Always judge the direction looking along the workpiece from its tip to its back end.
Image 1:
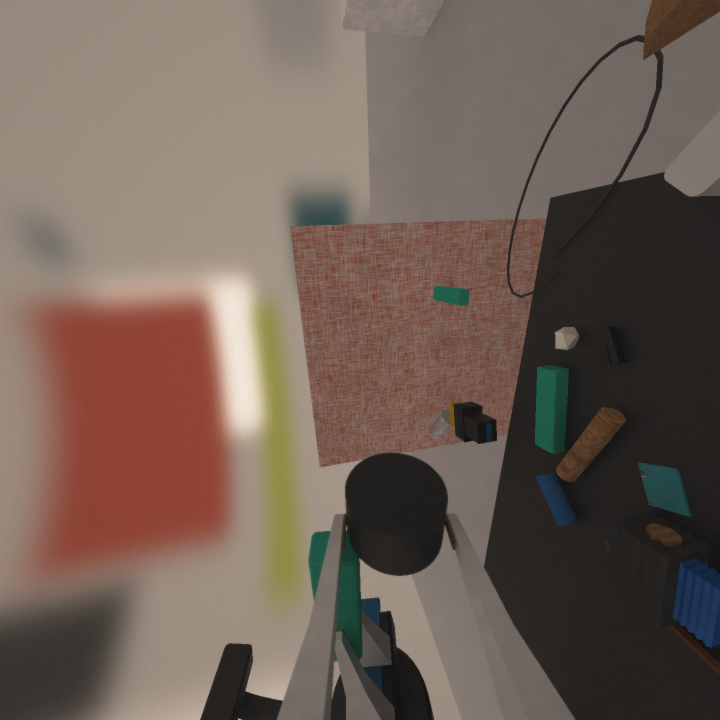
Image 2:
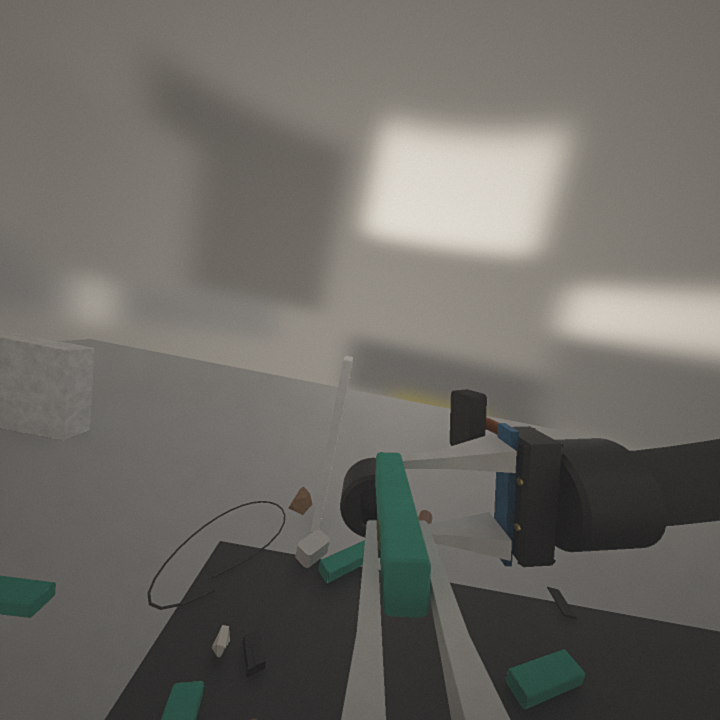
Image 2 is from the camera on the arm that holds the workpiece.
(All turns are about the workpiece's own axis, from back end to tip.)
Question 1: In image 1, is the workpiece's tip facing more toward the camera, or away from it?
Toward
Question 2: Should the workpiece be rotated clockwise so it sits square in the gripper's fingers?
Yes
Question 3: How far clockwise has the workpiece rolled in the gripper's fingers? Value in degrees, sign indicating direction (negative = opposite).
-2
